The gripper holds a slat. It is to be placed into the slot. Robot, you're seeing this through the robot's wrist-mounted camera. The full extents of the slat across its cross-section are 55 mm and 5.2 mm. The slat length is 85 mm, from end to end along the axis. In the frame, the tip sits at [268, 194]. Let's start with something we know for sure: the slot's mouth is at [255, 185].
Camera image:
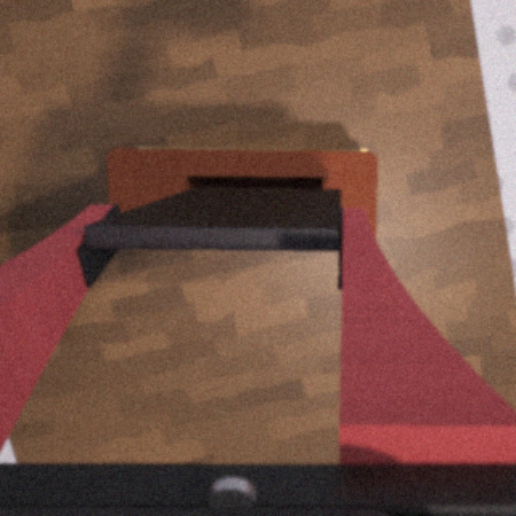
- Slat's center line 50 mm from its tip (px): [243, 214]
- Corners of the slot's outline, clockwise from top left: [185, 175], [323, 176], [323, 194], [186, 193]
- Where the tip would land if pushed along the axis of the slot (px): [272, 190]
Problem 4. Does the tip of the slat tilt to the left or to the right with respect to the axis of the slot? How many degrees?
Right, 5°
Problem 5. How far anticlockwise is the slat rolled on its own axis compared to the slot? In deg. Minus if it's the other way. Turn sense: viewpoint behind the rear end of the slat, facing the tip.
0
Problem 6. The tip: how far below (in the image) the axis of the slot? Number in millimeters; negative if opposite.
2.2
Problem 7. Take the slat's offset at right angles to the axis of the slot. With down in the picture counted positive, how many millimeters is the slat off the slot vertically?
2.2 mm
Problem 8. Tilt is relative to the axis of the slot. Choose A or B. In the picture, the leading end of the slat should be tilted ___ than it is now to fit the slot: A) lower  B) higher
A
